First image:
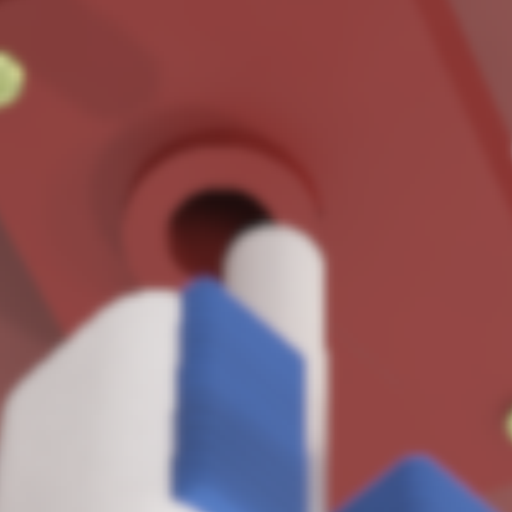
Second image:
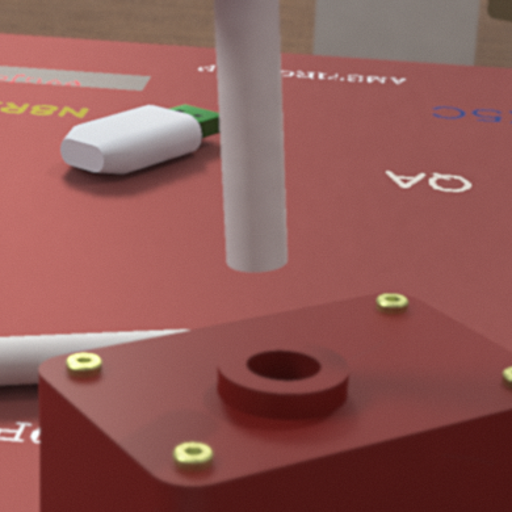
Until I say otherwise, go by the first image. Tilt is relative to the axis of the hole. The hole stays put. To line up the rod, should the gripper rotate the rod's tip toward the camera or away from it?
Rotate the tip 5° toward the camera.
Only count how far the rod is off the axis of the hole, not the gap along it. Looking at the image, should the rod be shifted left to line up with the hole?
Yes
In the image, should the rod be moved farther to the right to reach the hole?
No
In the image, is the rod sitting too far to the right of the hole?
Yes
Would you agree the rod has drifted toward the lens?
Yes
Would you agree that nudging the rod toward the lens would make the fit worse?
Yes
